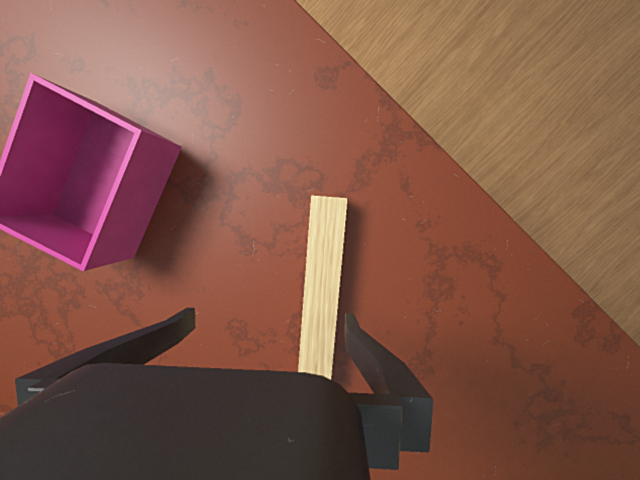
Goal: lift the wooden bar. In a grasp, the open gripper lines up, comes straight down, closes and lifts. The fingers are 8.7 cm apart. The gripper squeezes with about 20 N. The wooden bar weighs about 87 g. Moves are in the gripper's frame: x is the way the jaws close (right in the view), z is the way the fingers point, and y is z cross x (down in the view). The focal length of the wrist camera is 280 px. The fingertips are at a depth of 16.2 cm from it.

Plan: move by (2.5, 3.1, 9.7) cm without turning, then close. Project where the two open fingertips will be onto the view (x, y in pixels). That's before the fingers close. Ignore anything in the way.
(272, 309) and (365, 313)

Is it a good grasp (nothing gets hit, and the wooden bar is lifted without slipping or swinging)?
No.
